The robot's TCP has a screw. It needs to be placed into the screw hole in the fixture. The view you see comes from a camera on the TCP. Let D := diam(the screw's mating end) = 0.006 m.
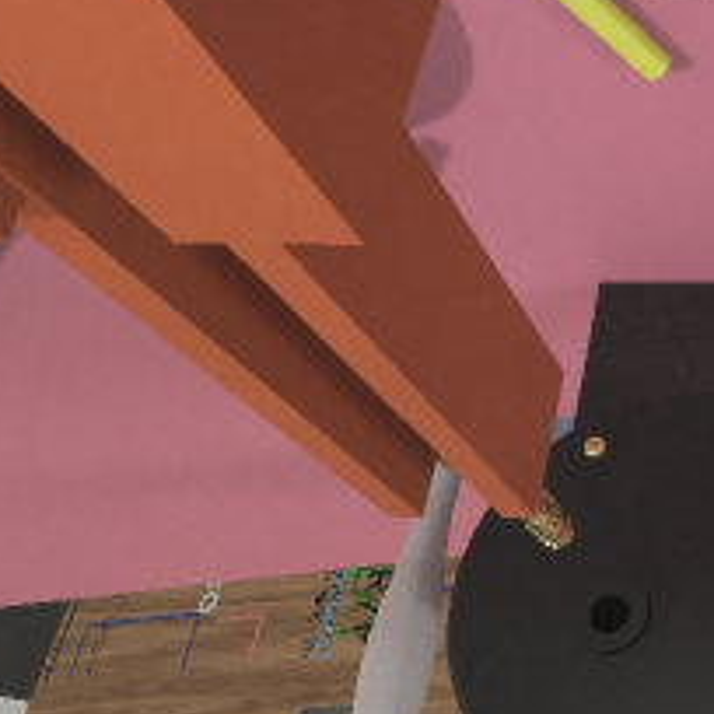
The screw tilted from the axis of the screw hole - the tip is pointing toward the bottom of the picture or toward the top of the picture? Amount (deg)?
0 degrees
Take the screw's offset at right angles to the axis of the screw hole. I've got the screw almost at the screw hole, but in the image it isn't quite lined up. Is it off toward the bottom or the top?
top
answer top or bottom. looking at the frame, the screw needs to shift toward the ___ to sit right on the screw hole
bottom
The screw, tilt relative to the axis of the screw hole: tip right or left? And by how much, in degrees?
0 degrees
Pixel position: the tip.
(557, 532)
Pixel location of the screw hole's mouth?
(609, 613)
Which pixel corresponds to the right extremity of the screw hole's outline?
(630, 613)
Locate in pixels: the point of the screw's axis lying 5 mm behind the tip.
(548, 521)
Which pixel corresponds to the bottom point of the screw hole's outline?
(606, 633)
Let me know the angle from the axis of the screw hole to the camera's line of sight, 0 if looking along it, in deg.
24 degrees
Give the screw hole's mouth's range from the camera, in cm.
19.8 cm
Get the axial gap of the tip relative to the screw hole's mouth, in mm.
15.5 mm
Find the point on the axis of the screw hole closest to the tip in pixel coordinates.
(583, 586)
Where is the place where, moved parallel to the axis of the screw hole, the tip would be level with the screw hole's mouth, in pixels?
(585, 562)
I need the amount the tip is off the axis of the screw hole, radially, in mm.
11.5 mm
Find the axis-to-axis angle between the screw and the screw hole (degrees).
0 degrees
